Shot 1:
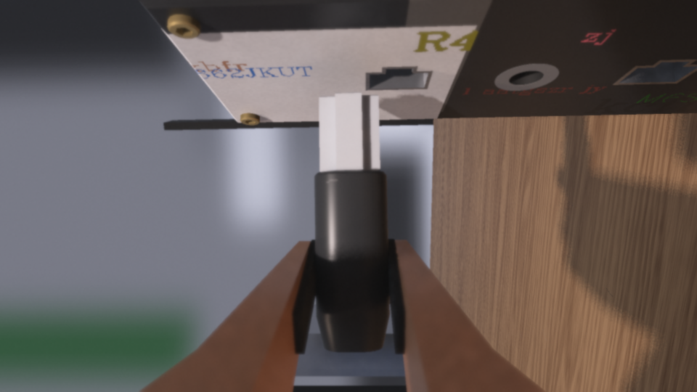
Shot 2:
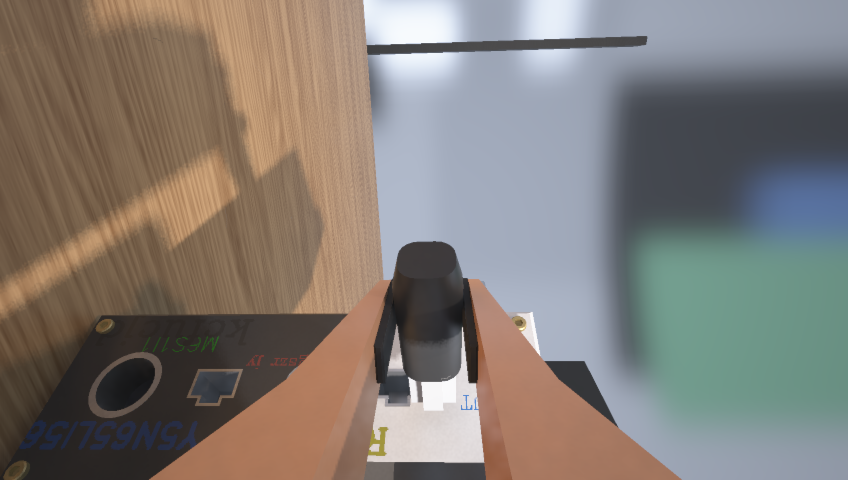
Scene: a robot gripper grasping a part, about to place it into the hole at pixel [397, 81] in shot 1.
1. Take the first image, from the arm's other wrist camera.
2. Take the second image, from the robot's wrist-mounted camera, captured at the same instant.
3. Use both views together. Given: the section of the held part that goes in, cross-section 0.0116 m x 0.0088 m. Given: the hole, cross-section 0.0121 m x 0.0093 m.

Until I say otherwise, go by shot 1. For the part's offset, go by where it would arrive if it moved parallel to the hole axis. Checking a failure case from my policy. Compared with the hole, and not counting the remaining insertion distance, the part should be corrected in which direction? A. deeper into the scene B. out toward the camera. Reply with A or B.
A

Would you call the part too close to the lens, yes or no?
Yes

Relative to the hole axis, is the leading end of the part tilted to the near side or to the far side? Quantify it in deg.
Near side, 8°

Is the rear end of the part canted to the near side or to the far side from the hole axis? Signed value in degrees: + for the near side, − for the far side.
-8

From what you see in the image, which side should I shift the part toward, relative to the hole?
The right

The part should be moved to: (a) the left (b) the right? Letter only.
b

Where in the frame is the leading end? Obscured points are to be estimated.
(349,99)

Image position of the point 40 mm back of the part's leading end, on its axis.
(352,300)

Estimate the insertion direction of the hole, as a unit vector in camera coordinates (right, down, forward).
[-0.01, -0.98, 0.19]

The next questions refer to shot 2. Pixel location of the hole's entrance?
(398,383)

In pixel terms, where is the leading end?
(433,391)

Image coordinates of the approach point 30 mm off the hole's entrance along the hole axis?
(387,330)

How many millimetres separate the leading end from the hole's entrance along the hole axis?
6.0 mm

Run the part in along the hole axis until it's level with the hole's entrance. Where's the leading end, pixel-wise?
(434,399)

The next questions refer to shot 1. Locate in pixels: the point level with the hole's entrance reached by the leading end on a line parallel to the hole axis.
(349,72)
